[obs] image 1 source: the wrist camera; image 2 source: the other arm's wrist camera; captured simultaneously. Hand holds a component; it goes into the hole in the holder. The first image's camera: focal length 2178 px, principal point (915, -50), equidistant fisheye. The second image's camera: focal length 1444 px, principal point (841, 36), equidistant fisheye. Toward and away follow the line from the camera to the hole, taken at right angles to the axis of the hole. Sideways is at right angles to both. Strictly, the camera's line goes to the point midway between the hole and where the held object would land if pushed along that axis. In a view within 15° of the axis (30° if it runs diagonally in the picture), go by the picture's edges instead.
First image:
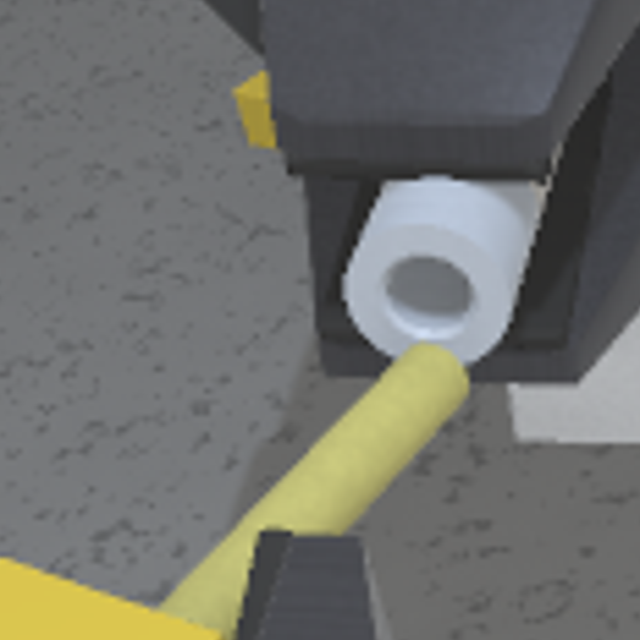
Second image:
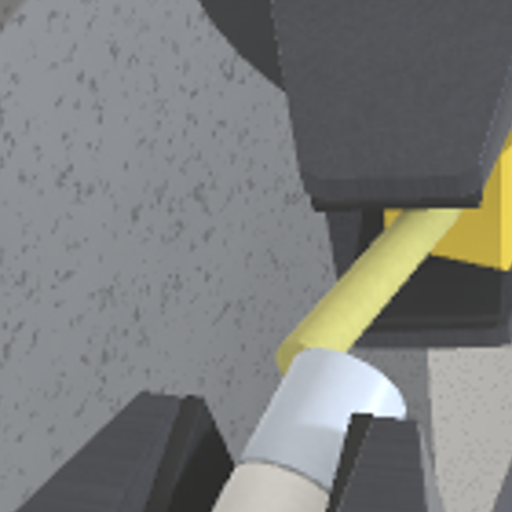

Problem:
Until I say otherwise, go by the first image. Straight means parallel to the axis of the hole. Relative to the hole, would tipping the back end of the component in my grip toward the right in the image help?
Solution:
Yes

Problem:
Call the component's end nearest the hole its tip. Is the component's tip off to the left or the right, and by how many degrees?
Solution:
The right, 17°

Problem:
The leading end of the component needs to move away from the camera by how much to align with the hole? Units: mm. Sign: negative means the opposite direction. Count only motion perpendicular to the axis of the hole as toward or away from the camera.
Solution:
-4

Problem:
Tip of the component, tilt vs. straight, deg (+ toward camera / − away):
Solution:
8°

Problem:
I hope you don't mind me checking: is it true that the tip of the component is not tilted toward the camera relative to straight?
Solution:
No
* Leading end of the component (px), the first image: (435, 375)
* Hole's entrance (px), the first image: (427, 297)
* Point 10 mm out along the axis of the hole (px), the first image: (393, 391)
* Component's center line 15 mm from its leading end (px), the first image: (302, 517)
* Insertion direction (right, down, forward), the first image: [-0.01, -0.37, 0.93]
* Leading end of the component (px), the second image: (299, 364)
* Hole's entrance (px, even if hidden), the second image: (348, 388)
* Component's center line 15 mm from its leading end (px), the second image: (375, 277)
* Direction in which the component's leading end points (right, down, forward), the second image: [-0.15, 0.34, -0.93]
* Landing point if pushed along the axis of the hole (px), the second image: (295, 373)
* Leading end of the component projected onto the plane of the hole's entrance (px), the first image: (438, 367)
